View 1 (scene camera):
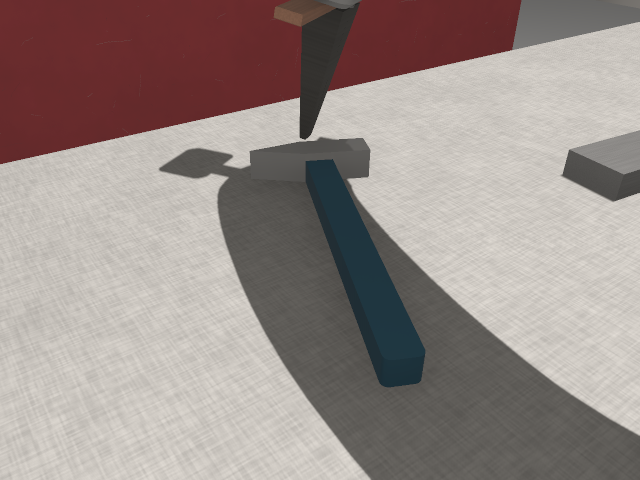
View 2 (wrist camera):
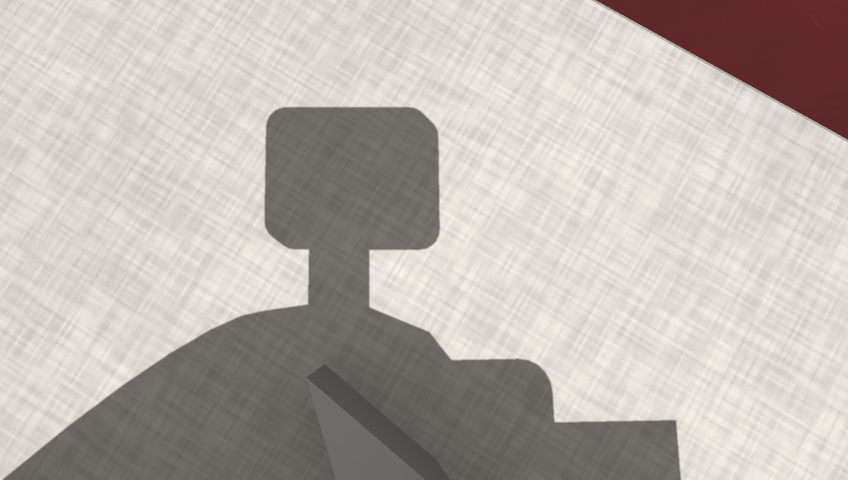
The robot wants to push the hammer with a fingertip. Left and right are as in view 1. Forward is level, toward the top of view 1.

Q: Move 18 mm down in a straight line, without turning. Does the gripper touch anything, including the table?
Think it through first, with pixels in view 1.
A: Path of the gripper's tip: [305, 137] to [305, 160]
Height above the table: 22 mm to 4 mm
After 1 mm, a finger hits the hammer at [306, 141].
Answer: Yes.
